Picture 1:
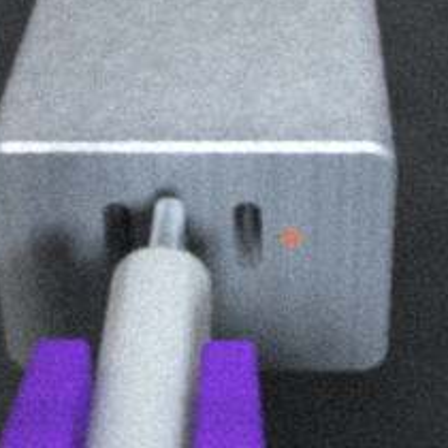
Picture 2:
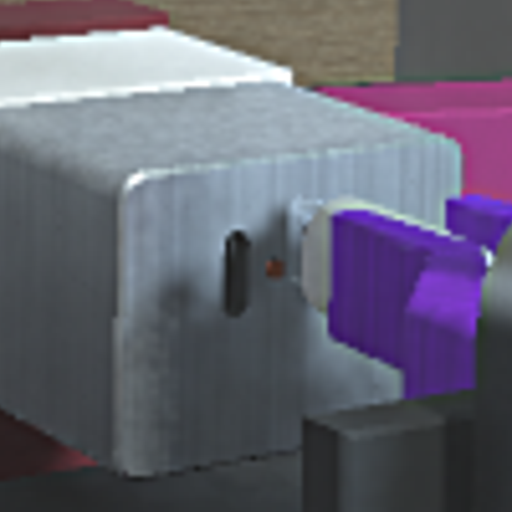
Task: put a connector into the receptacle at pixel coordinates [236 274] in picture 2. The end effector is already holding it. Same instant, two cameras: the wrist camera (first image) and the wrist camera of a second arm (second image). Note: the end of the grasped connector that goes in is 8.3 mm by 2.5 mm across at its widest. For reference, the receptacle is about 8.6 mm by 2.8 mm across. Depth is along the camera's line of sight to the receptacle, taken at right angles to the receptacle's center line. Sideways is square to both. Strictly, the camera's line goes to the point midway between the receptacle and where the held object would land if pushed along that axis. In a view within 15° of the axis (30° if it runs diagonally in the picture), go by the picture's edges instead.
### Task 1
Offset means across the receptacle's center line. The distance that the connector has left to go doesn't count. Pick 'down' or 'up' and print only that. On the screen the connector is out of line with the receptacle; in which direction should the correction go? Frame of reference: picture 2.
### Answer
down
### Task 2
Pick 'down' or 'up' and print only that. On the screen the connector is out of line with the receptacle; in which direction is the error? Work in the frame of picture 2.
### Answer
up
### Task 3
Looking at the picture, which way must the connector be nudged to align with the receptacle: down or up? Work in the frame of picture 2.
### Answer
Down
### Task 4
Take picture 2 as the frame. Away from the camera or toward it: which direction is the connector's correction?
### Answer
Toward the camera.
